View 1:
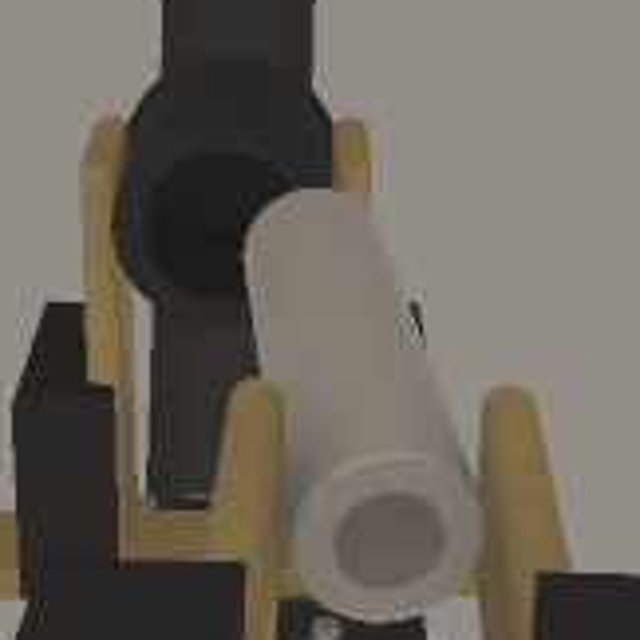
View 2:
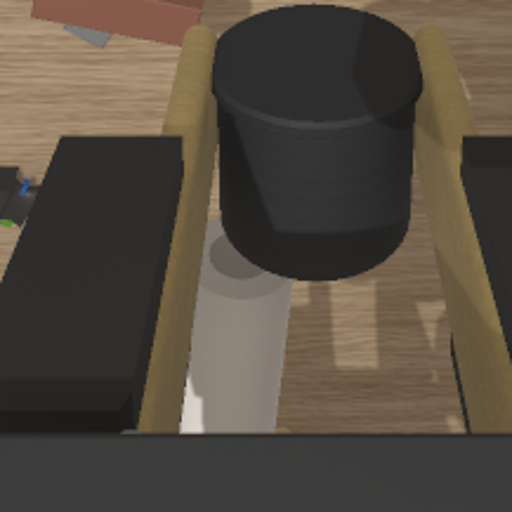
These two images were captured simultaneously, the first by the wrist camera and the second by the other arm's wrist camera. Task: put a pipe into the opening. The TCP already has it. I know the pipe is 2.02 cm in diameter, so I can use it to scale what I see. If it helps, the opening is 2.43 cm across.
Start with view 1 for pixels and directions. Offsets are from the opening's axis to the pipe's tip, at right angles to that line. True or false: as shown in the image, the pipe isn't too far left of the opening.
True

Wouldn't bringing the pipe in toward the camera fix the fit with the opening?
No

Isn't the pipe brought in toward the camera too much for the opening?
Yes

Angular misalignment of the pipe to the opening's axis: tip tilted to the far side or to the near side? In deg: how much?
Near side, 1°
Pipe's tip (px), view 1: (314, 252)
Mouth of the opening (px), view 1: (223, 227)
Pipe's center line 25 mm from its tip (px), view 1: (336, 339)
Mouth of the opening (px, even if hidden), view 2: (314, 205)
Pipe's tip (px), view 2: (240, 254)
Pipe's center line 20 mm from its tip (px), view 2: (231, 342)
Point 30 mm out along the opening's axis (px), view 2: (313, 339)
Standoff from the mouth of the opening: 11.9 mm
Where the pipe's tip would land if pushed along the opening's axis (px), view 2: (239, 200)
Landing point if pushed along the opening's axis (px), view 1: (313, 219)

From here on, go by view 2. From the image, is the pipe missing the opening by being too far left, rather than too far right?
Yes
